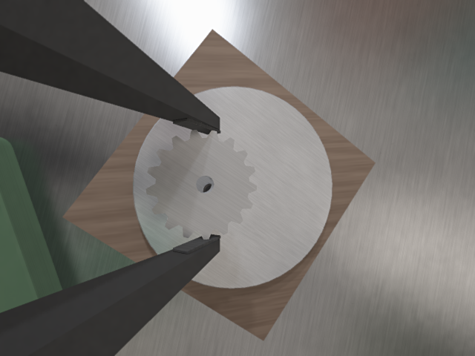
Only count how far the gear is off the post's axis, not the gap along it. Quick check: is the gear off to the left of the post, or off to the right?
It's off to the left.
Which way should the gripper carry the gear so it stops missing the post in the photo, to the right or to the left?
It should carry it to the right.
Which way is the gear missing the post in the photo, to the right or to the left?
It's missing it to the left.
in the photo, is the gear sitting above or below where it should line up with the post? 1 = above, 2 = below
1
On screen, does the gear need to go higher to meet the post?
No
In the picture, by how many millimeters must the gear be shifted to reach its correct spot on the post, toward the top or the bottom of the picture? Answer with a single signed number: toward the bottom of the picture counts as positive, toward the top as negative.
+4.1 mm
